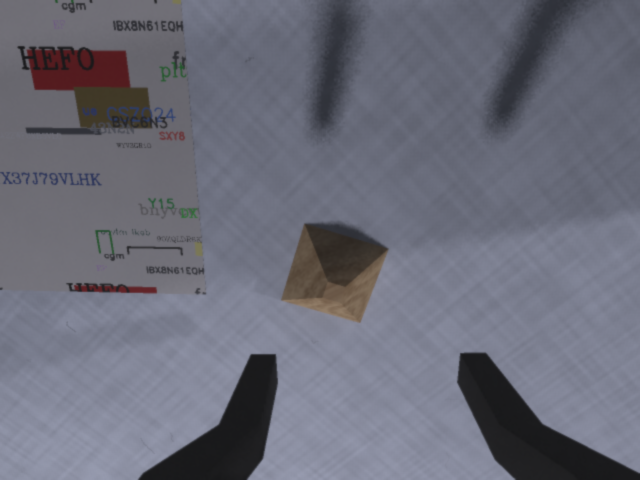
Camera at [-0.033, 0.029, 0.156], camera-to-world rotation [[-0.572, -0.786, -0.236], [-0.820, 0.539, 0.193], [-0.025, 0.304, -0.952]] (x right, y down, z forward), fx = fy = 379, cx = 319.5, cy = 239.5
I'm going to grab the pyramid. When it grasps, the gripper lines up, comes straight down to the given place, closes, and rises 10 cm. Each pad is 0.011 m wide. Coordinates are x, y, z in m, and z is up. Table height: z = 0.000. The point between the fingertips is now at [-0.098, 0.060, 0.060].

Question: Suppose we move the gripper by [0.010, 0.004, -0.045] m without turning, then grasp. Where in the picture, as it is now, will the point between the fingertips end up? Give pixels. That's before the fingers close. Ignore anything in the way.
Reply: [335, 286]

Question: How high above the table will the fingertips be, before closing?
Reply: 0.015 m

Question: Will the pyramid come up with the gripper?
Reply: No.

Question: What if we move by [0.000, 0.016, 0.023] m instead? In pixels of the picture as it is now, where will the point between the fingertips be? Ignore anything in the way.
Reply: [320, 456]

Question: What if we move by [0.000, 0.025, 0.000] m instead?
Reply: [299, 406]

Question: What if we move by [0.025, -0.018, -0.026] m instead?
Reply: [365, 243]

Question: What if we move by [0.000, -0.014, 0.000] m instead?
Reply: [407, 346]

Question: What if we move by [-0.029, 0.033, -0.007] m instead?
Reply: [330, 457]

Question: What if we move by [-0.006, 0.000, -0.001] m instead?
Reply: [377, 381]

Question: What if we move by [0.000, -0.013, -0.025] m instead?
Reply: [390, 307]
